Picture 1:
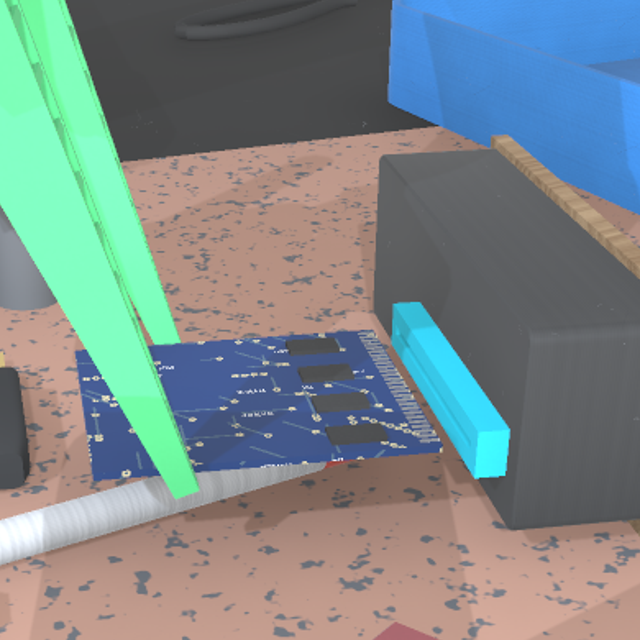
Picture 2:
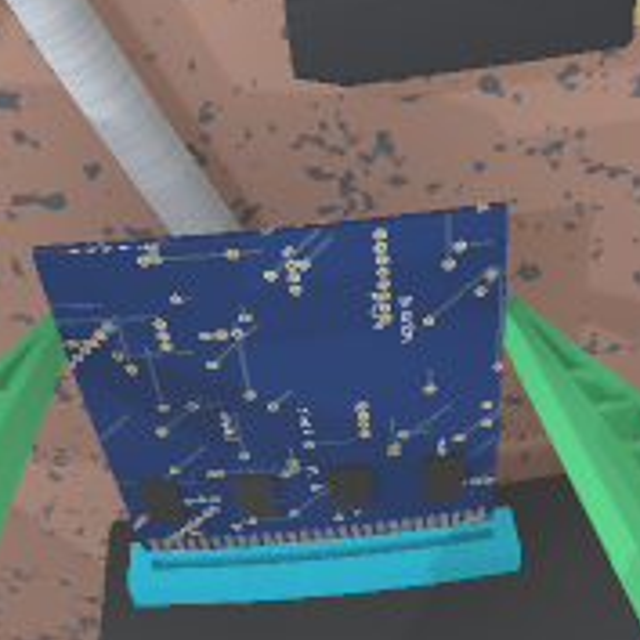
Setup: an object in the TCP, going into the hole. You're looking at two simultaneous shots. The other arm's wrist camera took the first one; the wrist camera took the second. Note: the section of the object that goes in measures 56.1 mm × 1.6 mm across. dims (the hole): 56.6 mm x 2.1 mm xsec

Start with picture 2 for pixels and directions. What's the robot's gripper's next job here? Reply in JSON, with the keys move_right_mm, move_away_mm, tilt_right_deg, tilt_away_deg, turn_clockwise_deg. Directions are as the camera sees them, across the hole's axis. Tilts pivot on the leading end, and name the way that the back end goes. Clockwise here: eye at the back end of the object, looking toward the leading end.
{"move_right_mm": 0.1, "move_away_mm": 0.0, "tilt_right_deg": 0, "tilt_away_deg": 0, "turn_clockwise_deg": 0}
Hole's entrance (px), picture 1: [430, 383]
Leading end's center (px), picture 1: [405, 385]
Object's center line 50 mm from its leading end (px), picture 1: [161, 404]
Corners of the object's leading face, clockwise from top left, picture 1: [374, 330], [442, 442], [441, 450], [373, 337]
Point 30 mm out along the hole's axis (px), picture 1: [286, 394]
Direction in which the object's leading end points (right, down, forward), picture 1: [0.99, -0.09, 0.13]
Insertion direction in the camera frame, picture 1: [0.99, -0.09, 0.13]
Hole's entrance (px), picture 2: [321, 554]
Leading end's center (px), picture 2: [318, 538]
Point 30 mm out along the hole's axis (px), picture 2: [303, 448]
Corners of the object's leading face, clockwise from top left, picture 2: [150, 544], [486, 512], [488, 520], [149, 552]
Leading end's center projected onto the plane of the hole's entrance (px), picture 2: [320, 554]
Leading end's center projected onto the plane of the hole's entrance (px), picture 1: [430, 383]
